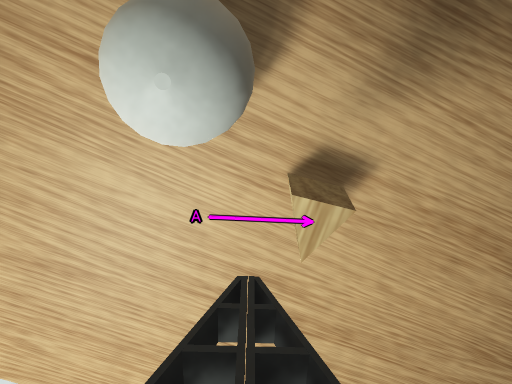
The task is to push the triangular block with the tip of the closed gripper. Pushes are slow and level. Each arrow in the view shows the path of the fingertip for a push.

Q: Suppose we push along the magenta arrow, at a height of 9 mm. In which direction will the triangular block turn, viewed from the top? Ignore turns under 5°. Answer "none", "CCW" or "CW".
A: CCW
